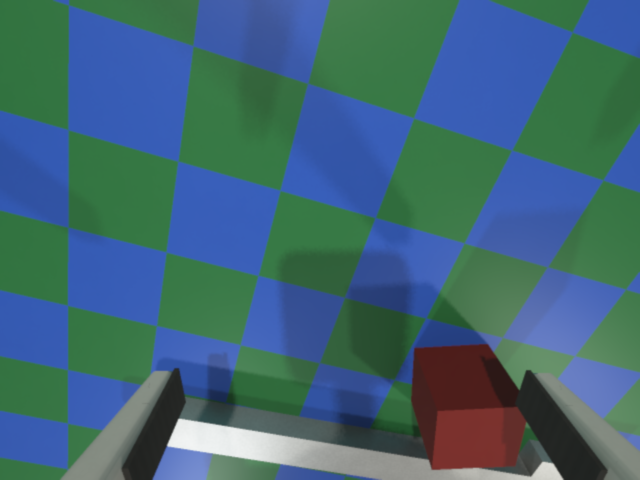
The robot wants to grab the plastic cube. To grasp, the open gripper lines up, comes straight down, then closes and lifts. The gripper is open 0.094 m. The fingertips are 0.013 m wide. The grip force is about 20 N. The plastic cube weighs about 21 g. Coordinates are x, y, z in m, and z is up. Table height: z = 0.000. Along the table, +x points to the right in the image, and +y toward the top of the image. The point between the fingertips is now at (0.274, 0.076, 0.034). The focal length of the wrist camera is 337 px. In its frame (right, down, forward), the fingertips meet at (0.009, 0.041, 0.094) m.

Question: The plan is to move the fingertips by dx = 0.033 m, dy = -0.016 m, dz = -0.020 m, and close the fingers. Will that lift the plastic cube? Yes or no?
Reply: Yes

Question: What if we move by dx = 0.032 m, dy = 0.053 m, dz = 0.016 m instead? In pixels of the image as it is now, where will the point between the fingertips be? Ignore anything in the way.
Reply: (556, 232)

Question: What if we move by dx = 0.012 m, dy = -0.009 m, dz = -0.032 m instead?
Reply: (376, 335)

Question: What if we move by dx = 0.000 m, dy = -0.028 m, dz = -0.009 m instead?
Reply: (346, 427)

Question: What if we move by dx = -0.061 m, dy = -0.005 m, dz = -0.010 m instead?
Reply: (152, 373)

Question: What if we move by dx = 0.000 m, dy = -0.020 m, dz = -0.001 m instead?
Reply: (349, 432)
